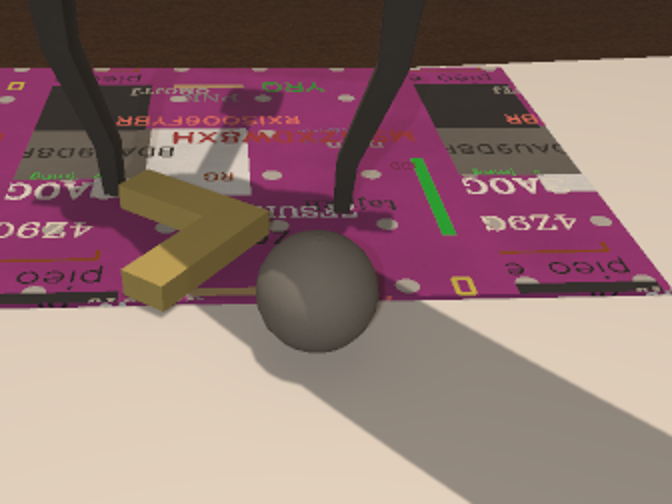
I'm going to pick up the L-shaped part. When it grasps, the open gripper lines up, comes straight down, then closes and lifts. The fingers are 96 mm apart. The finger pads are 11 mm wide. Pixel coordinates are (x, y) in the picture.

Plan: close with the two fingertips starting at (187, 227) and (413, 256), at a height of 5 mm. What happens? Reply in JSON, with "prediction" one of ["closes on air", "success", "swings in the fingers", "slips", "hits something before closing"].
{"prediction": "hits something before closing"}
